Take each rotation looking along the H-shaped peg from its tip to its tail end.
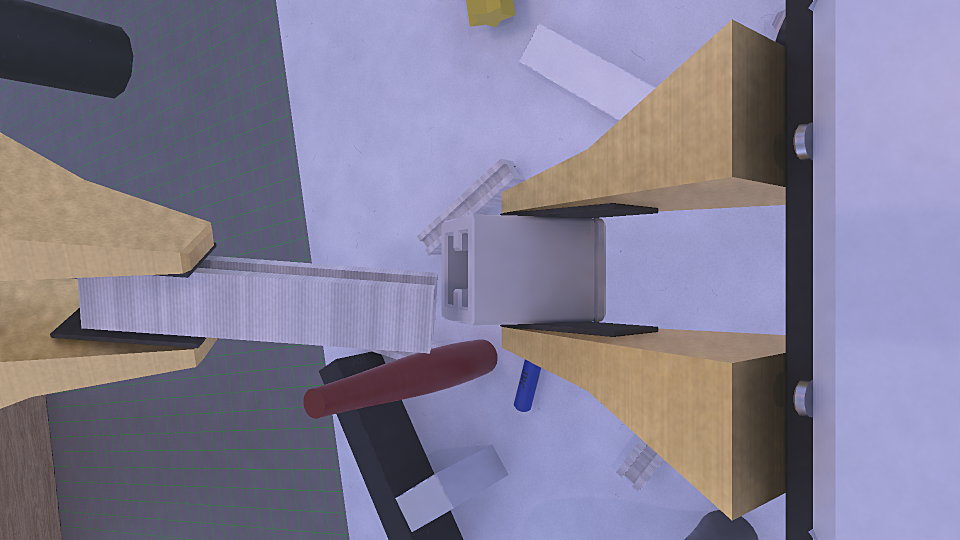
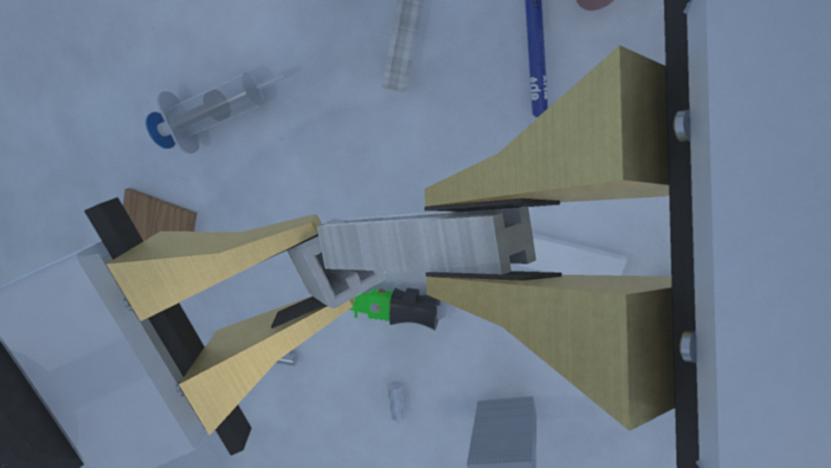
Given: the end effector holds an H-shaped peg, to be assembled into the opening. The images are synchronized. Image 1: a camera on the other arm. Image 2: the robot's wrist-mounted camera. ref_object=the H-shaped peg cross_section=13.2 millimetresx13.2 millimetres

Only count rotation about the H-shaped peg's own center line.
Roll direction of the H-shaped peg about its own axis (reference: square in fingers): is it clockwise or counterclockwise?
clockwise
